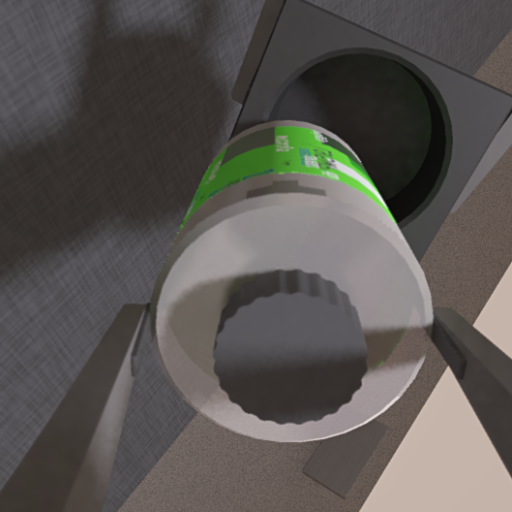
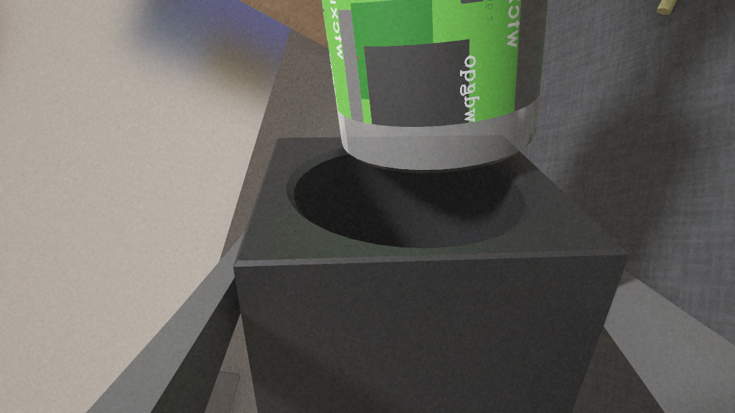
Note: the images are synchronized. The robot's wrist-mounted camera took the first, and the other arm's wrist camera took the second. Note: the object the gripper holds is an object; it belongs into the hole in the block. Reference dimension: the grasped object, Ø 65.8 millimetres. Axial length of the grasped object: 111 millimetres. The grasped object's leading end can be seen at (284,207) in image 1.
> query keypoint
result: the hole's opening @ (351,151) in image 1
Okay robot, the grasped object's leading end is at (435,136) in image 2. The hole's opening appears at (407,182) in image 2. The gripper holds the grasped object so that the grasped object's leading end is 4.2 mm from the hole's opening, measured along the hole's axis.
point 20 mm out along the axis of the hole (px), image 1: (352,161)
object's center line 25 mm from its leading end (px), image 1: (284,228)
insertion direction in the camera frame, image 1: [0.17, -0.38, 0.91]
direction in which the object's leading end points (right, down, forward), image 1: [0.06, -0.42, 0.90]
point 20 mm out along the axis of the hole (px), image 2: (411,115)
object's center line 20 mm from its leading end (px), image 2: (433,78)
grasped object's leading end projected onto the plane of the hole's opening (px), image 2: (434,147)
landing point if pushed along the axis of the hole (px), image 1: (285,204)
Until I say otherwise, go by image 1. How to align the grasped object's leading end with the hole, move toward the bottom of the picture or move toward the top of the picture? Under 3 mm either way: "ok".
up
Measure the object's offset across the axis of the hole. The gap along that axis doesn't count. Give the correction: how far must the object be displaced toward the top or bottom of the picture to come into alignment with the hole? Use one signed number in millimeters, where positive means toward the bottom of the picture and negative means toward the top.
-21 mm
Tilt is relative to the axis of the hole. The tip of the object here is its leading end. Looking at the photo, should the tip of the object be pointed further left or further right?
It should be pointed further right.
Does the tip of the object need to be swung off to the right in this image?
Yes.
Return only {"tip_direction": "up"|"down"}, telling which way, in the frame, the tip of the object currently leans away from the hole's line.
{"tip_direction": "up"}
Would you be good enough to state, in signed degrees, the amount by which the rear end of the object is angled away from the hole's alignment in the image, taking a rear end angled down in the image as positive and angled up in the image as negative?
+2°
